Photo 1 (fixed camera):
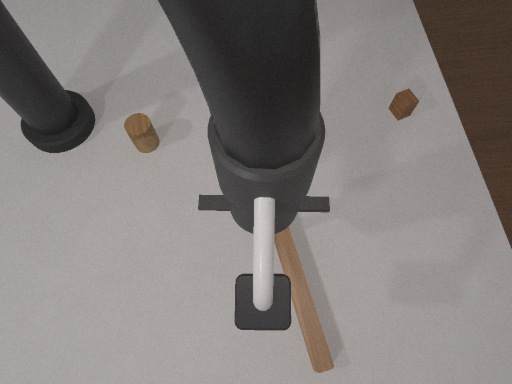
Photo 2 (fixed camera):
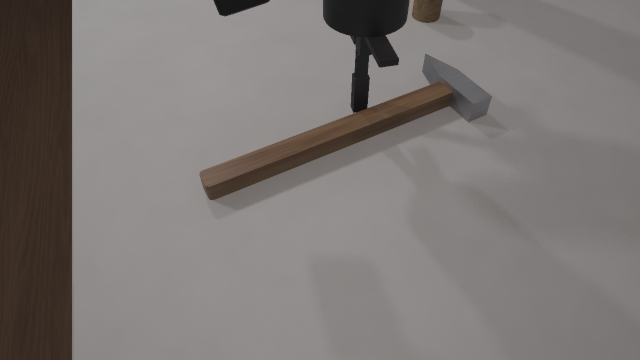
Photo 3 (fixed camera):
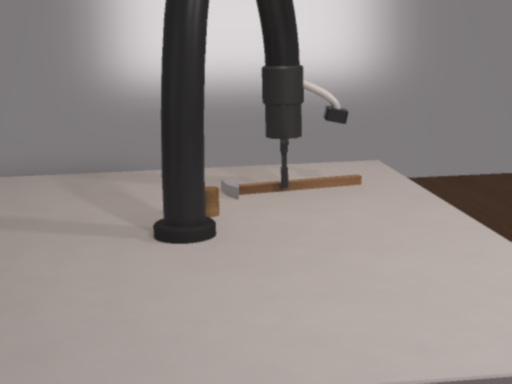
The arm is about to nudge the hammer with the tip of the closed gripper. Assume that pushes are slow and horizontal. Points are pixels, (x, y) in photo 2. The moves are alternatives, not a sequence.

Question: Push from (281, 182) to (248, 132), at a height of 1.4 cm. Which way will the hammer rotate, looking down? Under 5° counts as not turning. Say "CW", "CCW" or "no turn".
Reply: CW

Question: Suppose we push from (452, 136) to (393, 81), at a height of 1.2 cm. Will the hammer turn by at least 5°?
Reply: Yes.

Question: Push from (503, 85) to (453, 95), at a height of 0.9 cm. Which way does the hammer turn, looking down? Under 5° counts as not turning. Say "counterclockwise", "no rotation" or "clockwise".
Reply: no rotation

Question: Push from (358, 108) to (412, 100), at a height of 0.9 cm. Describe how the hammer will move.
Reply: It slides, and turns counterclockwise by about 10° (seen from above).

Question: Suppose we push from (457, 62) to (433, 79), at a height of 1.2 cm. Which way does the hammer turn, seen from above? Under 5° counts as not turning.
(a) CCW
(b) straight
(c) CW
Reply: a

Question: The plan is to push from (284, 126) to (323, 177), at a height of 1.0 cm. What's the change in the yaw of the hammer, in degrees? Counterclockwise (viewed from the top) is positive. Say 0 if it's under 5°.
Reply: 20

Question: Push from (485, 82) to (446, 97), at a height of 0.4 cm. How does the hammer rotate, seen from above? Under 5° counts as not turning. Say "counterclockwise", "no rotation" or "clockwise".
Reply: no rotation

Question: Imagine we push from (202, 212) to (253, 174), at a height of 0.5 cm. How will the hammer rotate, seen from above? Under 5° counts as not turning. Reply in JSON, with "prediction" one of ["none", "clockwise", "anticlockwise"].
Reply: {"prediction": "none"}
